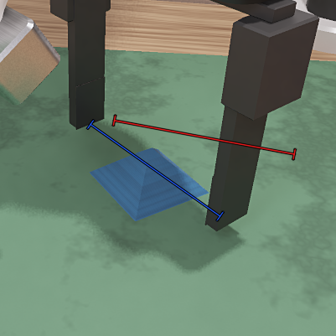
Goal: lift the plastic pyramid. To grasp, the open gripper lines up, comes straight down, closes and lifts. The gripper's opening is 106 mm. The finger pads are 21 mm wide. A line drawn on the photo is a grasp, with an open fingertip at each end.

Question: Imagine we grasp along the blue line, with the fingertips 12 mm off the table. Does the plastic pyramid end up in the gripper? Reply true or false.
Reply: false
